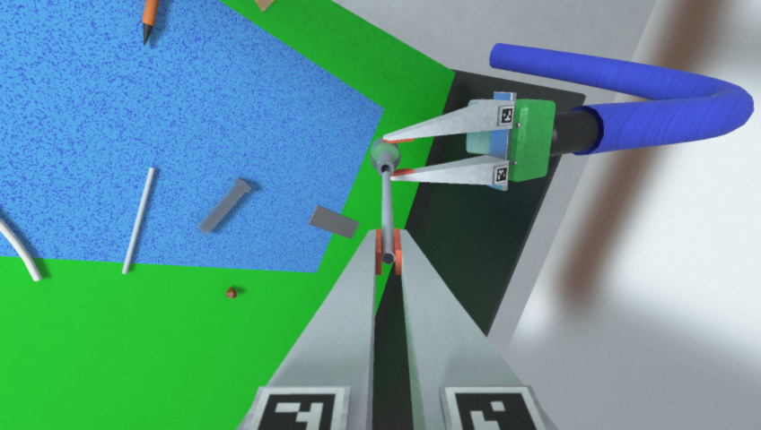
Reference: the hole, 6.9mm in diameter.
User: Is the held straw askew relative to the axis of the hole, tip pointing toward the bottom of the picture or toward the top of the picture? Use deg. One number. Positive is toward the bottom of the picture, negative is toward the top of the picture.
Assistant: -1
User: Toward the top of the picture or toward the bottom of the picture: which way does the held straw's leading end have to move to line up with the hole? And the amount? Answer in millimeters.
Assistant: Up, 4.2 mm
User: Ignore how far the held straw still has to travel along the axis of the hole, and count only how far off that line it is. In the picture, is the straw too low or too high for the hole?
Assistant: It's too low in the picture.
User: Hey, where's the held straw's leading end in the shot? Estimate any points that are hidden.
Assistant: (386, 175)
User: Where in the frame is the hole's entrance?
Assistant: (385, 169)
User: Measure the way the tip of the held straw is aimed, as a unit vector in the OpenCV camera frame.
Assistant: [0.01, -0.36, 0.93]
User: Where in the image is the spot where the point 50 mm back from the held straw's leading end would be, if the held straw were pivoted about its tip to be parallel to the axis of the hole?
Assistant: (387, 196)
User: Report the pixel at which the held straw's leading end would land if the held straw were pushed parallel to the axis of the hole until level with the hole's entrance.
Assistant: (386, 175)
